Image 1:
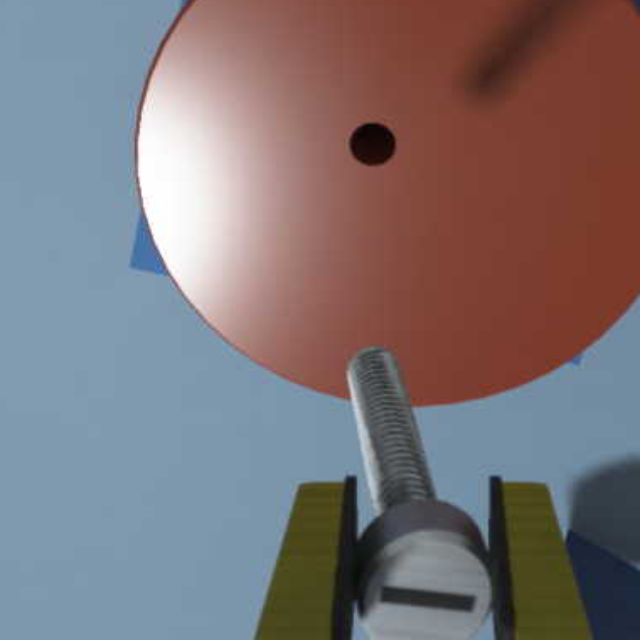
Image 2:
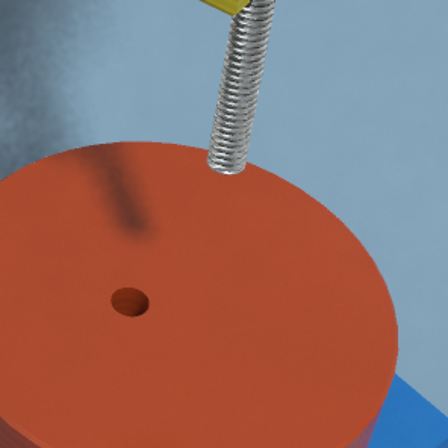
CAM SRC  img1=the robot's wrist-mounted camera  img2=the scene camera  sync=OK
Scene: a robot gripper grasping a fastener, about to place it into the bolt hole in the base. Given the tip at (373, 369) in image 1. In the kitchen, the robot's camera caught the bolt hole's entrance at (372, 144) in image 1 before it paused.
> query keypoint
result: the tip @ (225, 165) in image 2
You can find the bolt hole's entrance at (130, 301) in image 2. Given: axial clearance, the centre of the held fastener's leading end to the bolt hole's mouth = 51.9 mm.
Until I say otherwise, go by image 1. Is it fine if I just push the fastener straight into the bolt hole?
No. Tilt the fastener's rear end 8° left and 7° to the far side, pivoting on its tip. Shift the fastener 3.2 mm left and 14.3 mm to the near side. Then slide it straight in.
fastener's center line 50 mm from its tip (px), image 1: (425, 588)
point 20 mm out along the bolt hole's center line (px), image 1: (368, 189)
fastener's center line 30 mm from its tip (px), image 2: (248, 36)
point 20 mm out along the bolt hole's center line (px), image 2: (141, 242)
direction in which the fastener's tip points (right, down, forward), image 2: [-0.05, 0.84, 0.53]
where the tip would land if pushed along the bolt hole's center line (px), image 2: (188, 329)
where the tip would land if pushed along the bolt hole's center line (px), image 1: (383, 214)
